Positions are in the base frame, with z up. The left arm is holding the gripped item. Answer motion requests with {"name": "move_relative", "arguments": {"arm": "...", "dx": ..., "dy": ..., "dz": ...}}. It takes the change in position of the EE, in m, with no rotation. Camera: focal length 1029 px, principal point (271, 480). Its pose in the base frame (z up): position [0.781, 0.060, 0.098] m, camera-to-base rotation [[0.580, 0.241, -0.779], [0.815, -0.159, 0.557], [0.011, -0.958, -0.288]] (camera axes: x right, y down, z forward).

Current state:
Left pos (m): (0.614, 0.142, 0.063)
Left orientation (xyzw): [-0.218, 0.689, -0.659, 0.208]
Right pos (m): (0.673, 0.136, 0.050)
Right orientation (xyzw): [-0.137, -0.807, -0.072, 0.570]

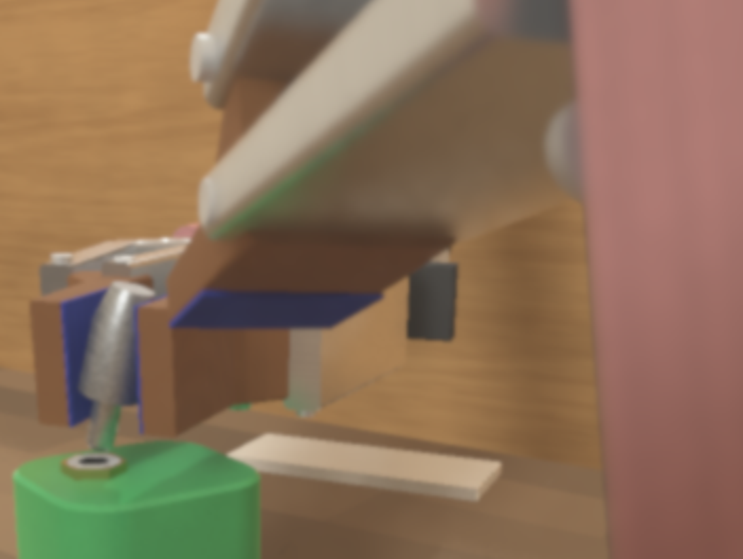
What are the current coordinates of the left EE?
(0.614, 0.142, 0.063)

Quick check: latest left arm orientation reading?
[-0.218, 0.689, -0.659, 0.208]

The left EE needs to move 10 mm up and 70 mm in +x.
{"name": "move_relative", "arguments": {"arm": "left", "dx": 0.070, "dy": 0.000, "dz": 0.010}}
